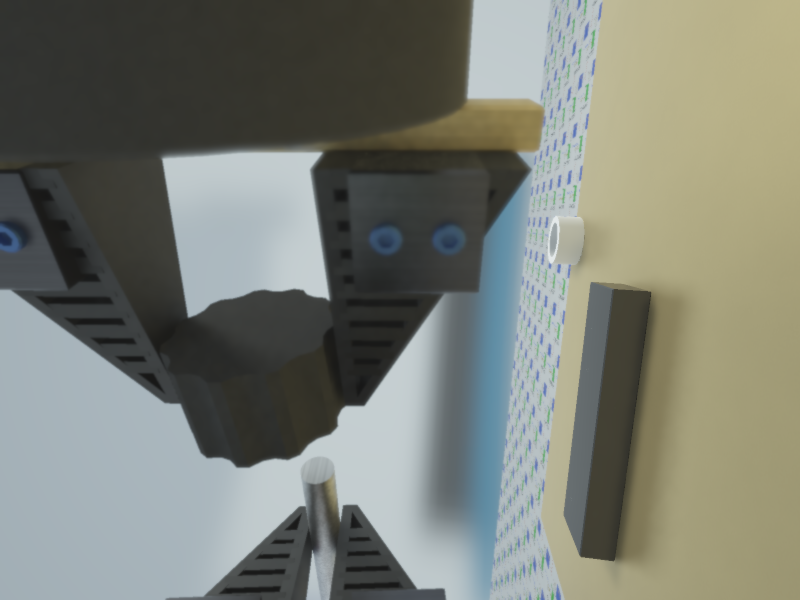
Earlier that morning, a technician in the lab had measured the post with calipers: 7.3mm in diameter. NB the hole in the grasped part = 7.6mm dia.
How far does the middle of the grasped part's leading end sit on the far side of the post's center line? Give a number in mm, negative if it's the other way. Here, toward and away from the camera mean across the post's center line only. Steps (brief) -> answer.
Leading end at x=273, y=405, post at x=317, y=469
Gap along the axis ≈ 17.6 mm
Pushed straight on, it lands at x=284, y=467
Its miss has a component of 10.3 px to the far side
Scale that way ≈ 3.58 px/mm
Offset = 10.3 / 3.58 = 2.9 mm
Answer: +2.9

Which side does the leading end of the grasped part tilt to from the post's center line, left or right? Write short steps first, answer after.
Leading end at x=273, y=405
10 mm back along its center line: x=262, y=365
If it were straight, that would be at x=266, y=365
The difference has a component of 3.6 px left
At about 5.55 px/mm, that's 3.6 / 5.55 = 0.6 mm
Its back end leans asin(0.6 / 10) = 3° that way, so its leading end points right
Answer: right
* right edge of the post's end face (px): x=334, y=465
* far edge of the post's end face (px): x=315, y=457
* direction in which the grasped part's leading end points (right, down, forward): [0.07, 0.87, 0.48]
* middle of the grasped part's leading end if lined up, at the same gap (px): x=309, y=408
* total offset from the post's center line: 7.3 mm
